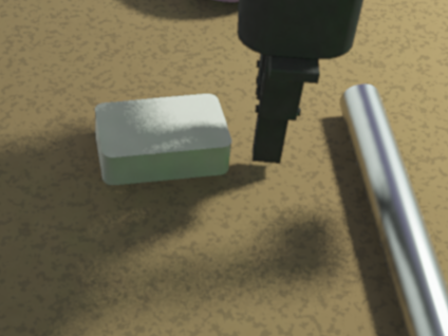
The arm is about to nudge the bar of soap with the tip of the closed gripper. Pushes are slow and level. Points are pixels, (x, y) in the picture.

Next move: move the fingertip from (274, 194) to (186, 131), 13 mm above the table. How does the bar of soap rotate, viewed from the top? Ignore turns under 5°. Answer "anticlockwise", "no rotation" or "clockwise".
anticlockwise

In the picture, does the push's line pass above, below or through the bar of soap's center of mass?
Above it

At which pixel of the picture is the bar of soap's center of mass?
(161, 138)

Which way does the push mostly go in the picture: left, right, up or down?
left
